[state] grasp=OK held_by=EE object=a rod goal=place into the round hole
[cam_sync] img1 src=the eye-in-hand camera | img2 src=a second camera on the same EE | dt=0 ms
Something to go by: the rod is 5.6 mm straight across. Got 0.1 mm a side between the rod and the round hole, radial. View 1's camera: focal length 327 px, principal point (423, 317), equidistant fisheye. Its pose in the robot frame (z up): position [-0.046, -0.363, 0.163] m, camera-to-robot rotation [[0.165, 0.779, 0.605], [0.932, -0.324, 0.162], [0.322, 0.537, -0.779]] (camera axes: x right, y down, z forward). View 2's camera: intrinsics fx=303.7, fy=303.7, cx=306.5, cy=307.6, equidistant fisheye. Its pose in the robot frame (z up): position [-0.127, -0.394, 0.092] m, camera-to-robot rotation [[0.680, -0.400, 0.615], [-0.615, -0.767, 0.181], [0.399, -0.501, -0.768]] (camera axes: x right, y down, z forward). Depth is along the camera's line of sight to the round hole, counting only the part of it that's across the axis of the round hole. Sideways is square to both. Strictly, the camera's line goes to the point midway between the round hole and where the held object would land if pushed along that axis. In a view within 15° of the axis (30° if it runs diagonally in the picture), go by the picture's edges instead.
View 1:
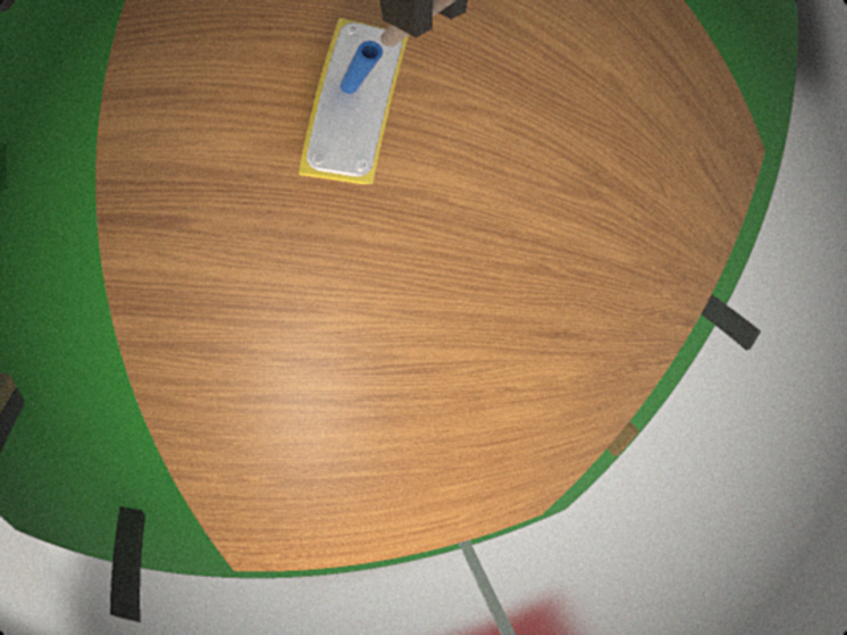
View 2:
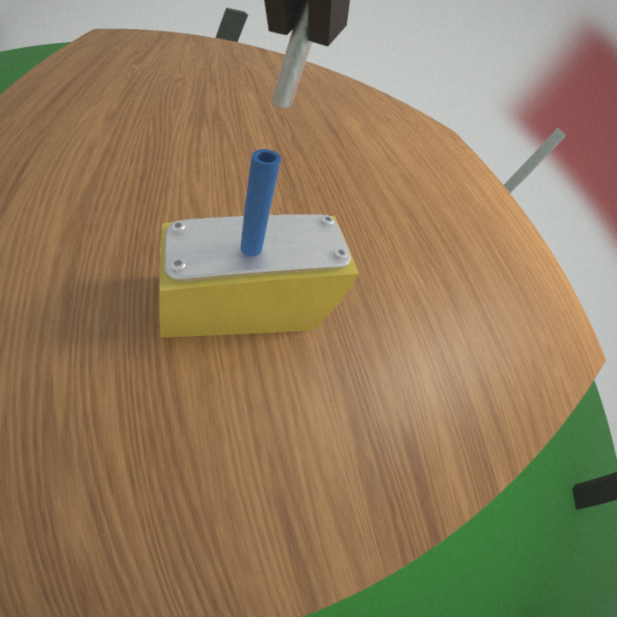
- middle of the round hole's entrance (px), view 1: (370, 51)
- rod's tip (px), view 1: (389, 39)
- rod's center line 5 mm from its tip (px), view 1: (395, 33)
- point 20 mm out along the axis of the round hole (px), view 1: (386, 27)
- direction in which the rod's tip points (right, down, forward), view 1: [-0.40, -0.45, 0.80]
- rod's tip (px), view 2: (281, 105)
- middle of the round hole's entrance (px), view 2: (266, 156)
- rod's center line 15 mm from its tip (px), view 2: (296, 55)
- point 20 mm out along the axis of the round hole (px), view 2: (279, 95)
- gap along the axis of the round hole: 16.1 mm
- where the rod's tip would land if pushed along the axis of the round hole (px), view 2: (270, 152)
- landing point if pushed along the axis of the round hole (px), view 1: (375, 57)
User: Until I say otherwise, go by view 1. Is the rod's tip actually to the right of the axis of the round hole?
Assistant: yes
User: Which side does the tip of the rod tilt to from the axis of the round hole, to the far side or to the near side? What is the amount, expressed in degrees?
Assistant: 3° to the far side
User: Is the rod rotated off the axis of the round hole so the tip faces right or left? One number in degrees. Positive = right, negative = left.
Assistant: -4
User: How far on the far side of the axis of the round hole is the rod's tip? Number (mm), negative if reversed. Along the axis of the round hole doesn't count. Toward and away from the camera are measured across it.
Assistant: -1.0
